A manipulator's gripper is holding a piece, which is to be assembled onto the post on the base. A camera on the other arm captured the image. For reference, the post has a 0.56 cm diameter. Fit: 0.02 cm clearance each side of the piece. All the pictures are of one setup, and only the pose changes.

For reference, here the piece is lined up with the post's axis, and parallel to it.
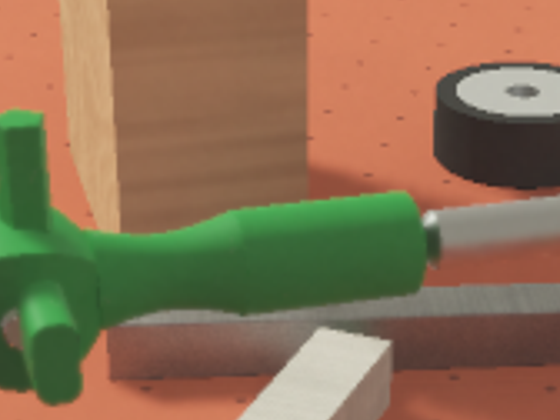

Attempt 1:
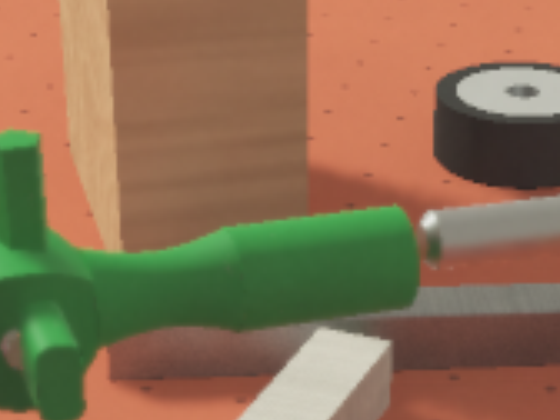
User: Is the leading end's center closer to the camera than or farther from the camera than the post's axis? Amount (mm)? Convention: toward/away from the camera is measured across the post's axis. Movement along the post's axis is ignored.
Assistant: 1.0 mm farther
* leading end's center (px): (403, 256)
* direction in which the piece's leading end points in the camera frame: [0.95, -0.17, 0.26]
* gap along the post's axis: 1.7 mm

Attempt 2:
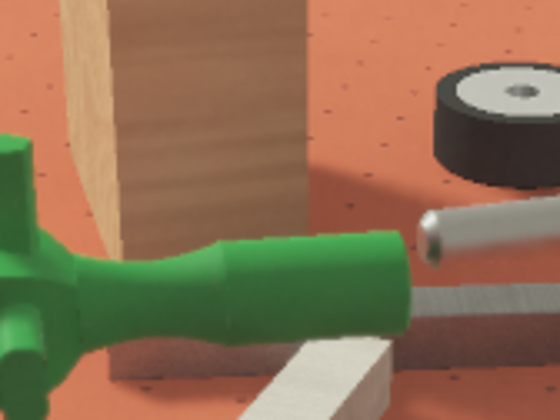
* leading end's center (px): (400, 282)
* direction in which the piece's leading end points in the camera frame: [0.98, -0.09, 0.16]
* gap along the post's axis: 2.6 mm

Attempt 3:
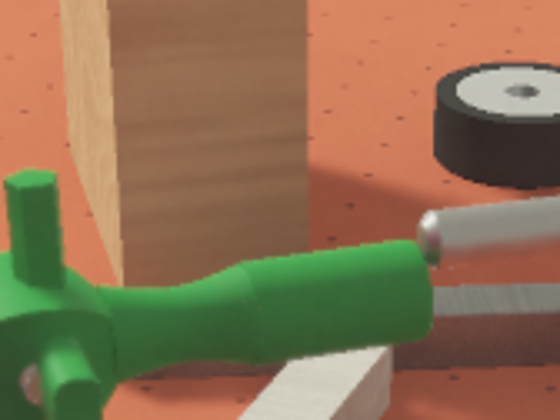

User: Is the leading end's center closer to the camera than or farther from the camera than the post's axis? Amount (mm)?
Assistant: 2.3 mm farther
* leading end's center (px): (416, 289)
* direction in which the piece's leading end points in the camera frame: [0.95, -0.17, 0.26]
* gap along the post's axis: 0.3 mm

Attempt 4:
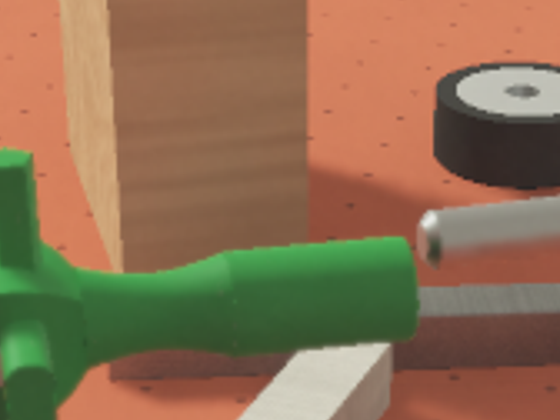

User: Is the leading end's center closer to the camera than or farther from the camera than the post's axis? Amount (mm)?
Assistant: 1.8 mm closer
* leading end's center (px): (407, 288)
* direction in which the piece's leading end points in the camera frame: [0.98, -0.11, 0.17]
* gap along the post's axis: 2.5 mm

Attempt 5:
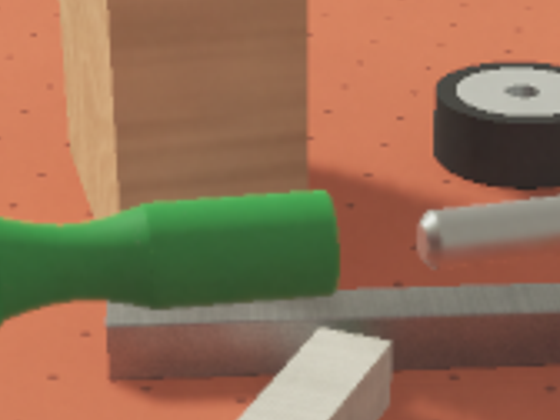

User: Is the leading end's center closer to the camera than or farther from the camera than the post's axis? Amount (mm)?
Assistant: 1.1 mm closer
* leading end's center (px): (330, 243)
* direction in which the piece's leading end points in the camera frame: [0.98, -0.10, 0.15]
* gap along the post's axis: 9.3 mm

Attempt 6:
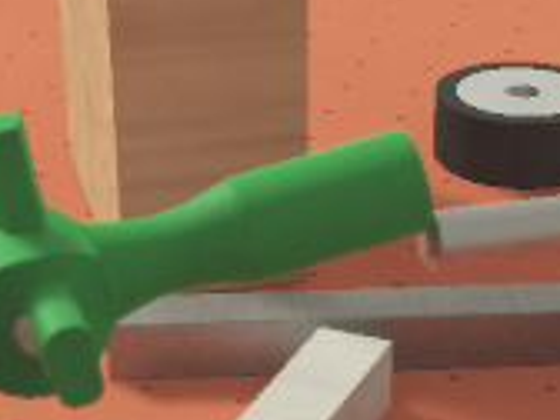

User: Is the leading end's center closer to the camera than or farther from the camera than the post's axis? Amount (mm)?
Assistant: 3.6 mm closer
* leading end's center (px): (413, 180)
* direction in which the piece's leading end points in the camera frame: [0.93, -0.31, 0.18]
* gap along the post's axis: 1.3 mm

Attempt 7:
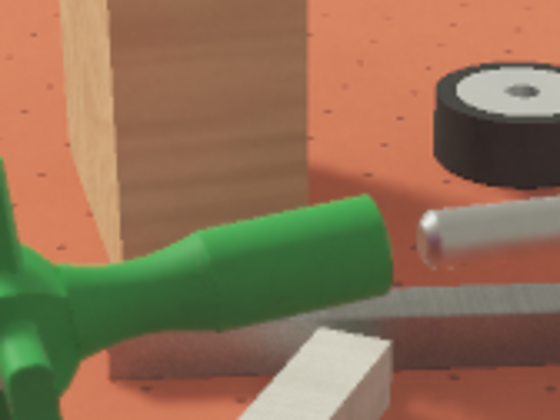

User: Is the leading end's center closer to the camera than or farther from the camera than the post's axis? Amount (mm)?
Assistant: 3.7 mm farther
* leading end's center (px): (377, 244)
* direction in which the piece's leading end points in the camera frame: [0.95, -0.24, 0.19]
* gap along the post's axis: 3.3 mm
